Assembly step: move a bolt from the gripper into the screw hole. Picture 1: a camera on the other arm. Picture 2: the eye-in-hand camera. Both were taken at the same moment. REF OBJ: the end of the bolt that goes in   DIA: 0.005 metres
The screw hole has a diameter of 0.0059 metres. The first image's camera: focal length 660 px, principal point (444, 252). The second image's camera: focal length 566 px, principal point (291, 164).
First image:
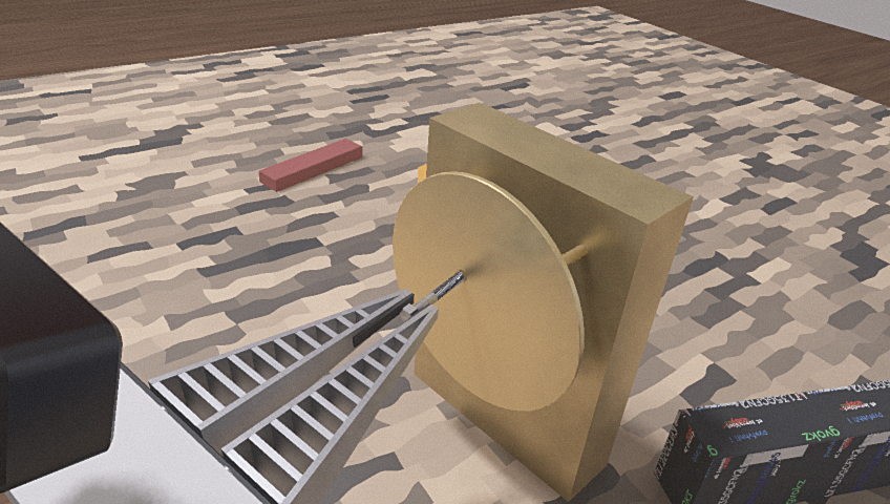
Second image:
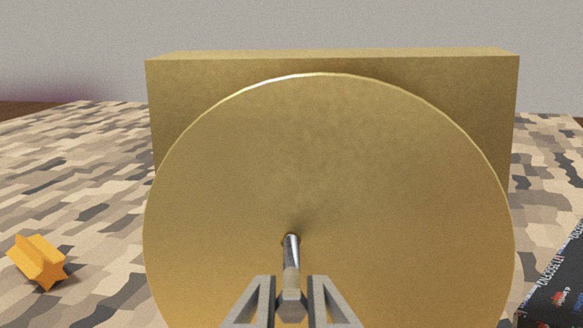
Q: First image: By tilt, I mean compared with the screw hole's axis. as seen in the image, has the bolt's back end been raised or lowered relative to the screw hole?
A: it's been lowered.
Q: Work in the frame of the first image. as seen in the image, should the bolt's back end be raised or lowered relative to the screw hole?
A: it should be raised.
